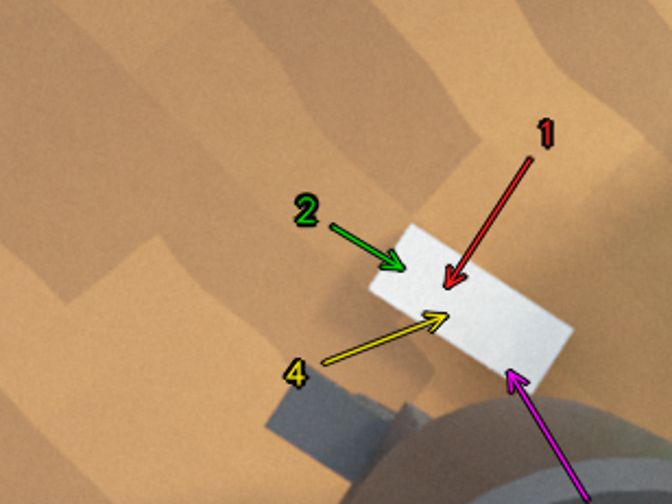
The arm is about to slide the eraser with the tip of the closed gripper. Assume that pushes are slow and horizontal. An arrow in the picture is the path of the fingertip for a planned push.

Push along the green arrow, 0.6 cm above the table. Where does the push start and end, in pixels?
From (332, 226) to (401, 268)

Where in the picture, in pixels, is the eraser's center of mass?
(469, 308)

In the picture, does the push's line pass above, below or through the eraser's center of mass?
Through it

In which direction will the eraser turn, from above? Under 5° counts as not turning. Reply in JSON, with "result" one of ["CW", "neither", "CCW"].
{"result": "neither"}
